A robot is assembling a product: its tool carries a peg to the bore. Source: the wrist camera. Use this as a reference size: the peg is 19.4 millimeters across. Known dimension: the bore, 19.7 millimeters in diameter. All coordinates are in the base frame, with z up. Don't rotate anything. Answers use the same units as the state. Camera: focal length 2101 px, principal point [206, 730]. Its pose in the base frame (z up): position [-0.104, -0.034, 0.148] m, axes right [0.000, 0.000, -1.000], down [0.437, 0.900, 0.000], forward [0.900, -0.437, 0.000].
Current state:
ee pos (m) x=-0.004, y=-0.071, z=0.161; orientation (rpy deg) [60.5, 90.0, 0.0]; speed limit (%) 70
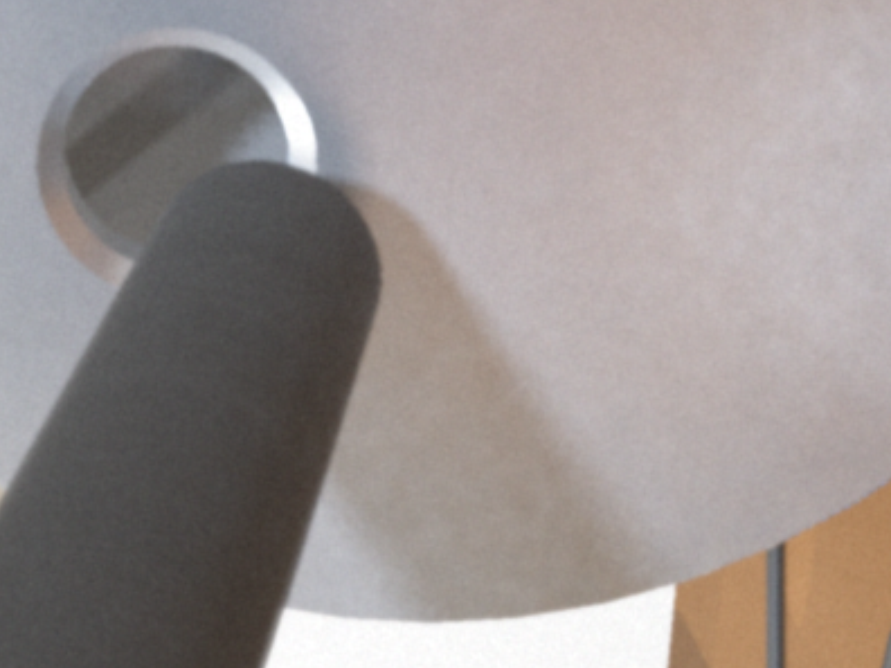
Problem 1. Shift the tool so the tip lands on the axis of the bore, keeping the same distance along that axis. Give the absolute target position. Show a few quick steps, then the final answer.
Now at x=-0.004, y=-0.071, z=0.161
Move by x=-0.005, y=-0.003, z=0.007
x: -0.004 - 0.005 = -0.009
y: -0.071 - 0.003 = -0.074
z: 0.161 + 0.007 = 0.168
Final answer: x=-0.009, y=-0.074, z=0.168
